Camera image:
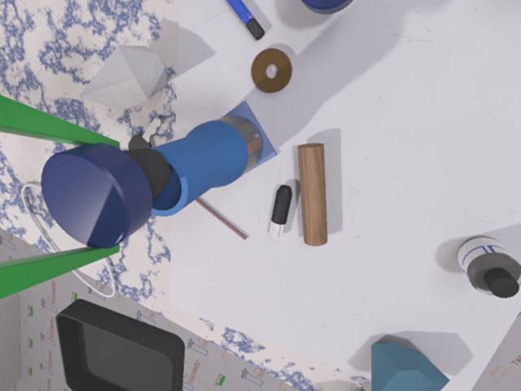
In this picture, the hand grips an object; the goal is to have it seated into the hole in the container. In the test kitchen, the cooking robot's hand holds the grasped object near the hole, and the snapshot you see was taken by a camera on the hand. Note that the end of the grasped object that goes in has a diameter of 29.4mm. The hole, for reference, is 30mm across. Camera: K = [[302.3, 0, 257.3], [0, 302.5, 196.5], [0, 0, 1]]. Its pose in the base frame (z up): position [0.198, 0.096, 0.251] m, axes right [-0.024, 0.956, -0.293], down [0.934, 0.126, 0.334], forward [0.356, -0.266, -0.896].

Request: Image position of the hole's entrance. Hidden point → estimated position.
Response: [156, 184]
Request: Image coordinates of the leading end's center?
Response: [151, 169]
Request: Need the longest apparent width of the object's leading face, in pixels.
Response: 45 px
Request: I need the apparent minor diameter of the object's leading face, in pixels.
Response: 34 px
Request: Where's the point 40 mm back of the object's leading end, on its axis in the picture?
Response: [90, 200]
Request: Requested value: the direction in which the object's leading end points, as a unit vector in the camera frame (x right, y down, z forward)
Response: [0.30, -0.38, 0.88]
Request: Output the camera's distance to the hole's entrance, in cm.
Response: 16.7 cm
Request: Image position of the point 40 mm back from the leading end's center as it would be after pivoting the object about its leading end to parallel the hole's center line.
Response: [89, 195]
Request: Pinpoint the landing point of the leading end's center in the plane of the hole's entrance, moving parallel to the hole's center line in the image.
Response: [153, 168]
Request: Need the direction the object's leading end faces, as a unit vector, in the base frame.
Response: [-0.05, 0.00, -1.00]
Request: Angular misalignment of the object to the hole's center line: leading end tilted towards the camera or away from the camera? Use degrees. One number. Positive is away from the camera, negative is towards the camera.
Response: -1
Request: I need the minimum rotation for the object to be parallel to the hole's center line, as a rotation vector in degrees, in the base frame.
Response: [0, -3, 0]
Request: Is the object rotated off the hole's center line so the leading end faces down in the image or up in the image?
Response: up
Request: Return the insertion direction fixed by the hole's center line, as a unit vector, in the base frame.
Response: [0.00, 0.00, -1.00]
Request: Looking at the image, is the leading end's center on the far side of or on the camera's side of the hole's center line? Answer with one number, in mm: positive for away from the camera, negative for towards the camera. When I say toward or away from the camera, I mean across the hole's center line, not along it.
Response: -3
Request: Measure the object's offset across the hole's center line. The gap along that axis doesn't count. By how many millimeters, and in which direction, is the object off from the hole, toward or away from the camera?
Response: 3 mm toward the camera
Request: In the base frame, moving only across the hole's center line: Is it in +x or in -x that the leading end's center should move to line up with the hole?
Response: +x
